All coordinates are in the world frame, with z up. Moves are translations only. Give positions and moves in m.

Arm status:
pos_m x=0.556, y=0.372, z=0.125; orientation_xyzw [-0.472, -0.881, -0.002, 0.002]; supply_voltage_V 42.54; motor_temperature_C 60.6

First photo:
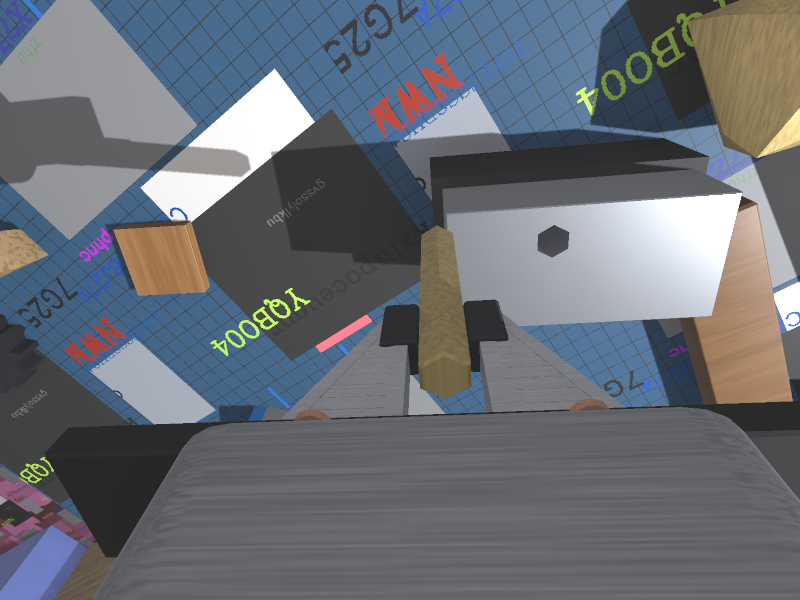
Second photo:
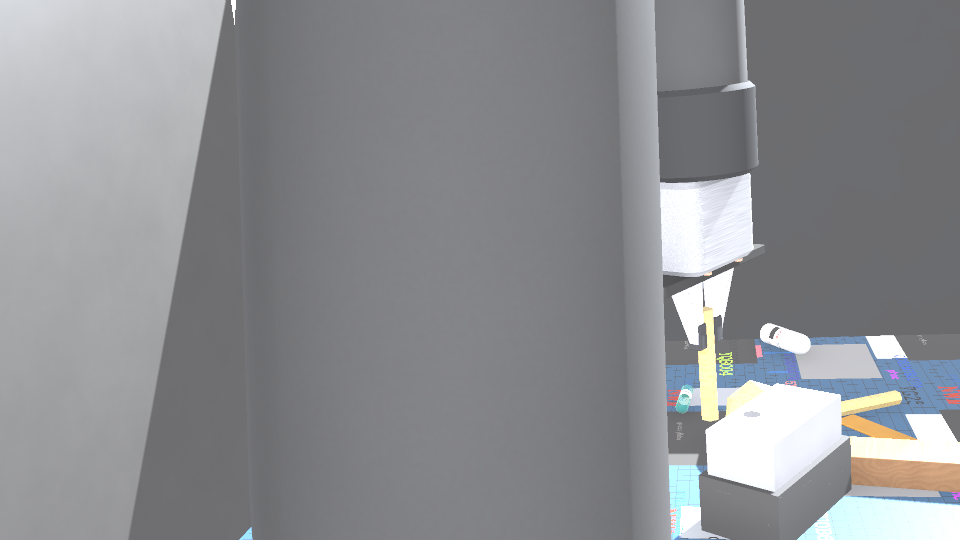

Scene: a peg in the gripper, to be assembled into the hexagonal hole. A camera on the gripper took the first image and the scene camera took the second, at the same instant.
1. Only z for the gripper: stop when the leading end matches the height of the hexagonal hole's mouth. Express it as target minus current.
x=0.000, y=0.000, z=-0.010
